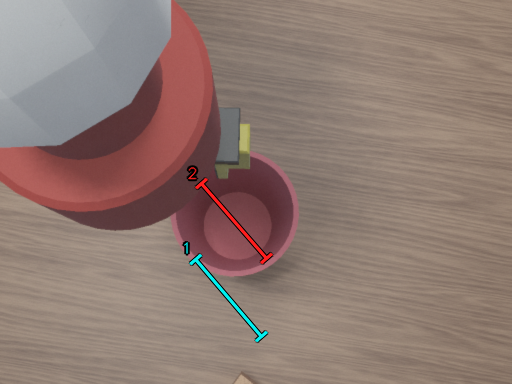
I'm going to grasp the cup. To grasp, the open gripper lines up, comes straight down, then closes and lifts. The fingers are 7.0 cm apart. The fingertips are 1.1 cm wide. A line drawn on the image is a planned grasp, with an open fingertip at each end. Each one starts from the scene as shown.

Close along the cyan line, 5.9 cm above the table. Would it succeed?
No

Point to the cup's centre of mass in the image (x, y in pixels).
[236, 220]

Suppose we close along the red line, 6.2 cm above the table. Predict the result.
A finger hits the cup on the way in.
